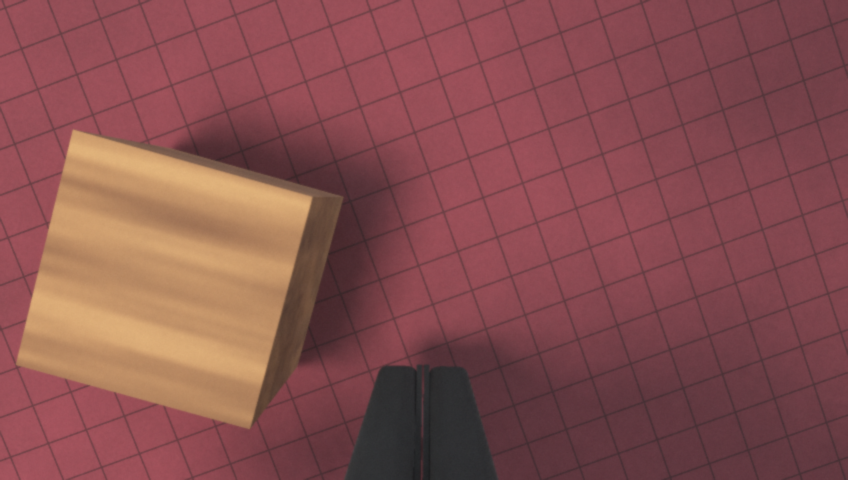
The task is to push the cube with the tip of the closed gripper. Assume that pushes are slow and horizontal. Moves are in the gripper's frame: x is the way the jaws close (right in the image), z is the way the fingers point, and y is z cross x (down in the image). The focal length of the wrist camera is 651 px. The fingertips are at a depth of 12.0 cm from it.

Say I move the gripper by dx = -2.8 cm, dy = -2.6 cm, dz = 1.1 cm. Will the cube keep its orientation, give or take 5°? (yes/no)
no

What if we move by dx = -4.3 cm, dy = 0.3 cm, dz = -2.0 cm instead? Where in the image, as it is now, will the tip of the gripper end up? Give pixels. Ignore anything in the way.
(151, 464)

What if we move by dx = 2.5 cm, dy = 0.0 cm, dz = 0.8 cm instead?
(553, 354)

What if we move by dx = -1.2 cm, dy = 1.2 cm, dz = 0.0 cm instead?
(359, 424)

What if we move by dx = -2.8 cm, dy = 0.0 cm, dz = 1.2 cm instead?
(283, 338)
